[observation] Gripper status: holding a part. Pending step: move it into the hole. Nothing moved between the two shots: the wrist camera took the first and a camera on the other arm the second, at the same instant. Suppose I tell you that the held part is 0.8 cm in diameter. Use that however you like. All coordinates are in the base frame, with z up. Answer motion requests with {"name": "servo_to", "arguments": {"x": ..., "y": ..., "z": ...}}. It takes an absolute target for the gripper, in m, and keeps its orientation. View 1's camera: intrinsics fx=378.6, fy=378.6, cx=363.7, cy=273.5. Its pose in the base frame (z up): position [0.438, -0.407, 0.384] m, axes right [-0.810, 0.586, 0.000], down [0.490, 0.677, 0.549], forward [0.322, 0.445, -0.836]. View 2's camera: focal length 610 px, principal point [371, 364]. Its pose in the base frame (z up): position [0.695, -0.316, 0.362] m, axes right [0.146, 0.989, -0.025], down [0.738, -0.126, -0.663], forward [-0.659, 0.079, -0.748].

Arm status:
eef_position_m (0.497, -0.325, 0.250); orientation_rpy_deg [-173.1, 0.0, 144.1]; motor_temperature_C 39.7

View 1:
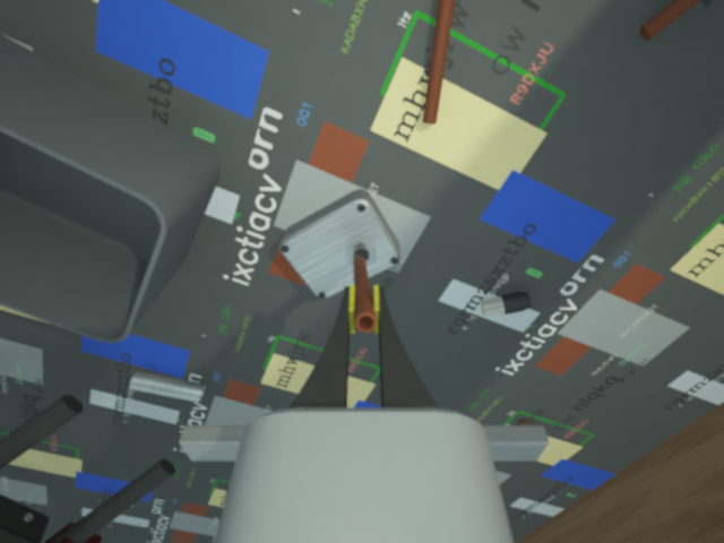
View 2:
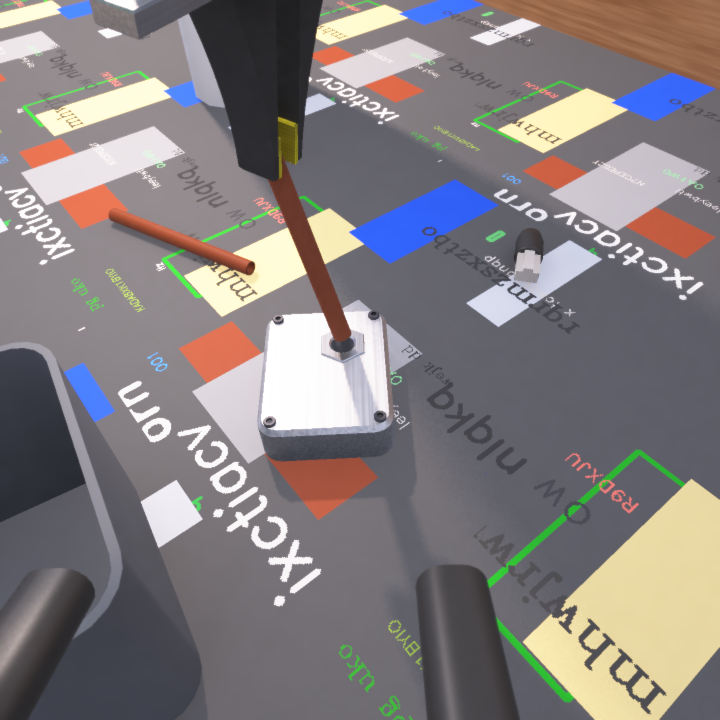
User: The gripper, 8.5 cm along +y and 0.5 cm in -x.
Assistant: {"name": "servo_to", "arguments": {"x": 0.492, "y": -0.240, "z": 0.250}}

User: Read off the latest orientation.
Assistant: [-173.1, 0.0, 144.1]

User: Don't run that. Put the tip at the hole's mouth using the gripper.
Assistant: {"name": "servo_to", "arguments": {"x": 0.495, "y": -0.325, "z": 0.244}}
